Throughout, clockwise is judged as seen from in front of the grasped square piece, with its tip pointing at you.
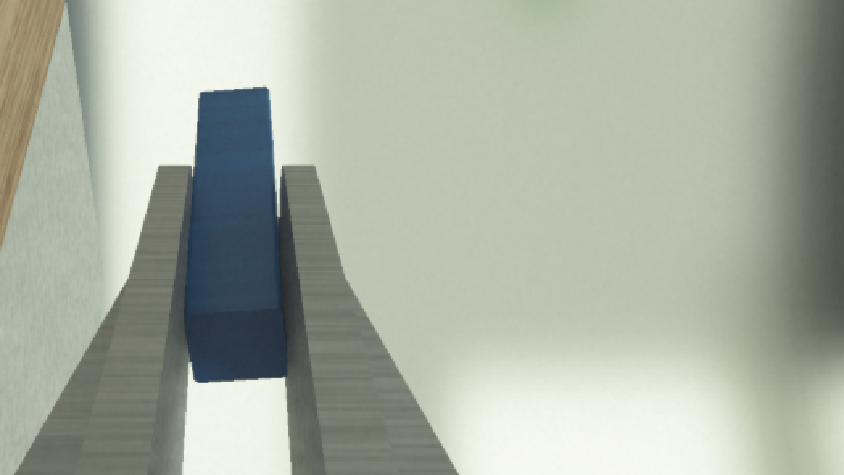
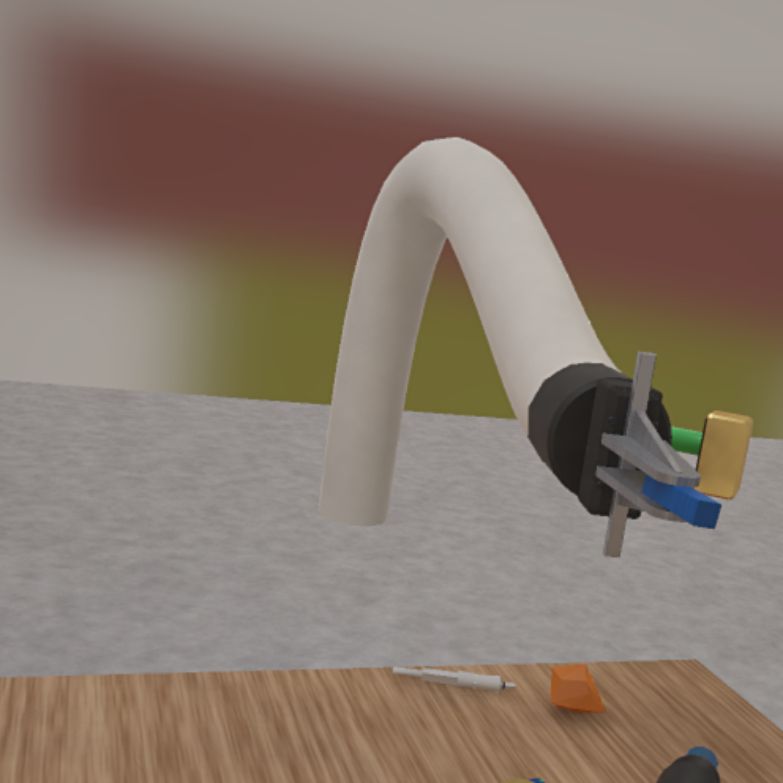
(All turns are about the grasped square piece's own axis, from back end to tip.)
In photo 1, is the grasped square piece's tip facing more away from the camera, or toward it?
Away

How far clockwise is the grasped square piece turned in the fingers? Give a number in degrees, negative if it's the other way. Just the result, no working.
5

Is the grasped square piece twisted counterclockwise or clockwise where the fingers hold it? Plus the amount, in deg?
Clockwise, 5°

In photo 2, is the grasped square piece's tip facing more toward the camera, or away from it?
Toward
